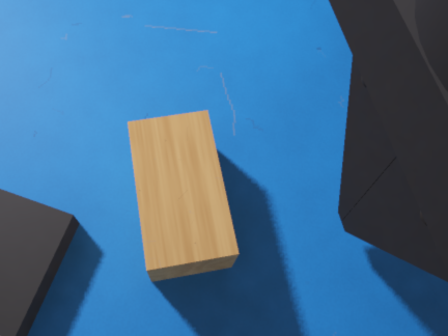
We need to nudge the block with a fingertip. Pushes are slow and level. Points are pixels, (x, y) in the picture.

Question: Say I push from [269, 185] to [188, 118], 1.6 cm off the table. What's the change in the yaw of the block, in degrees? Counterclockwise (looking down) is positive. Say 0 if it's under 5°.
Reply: 19
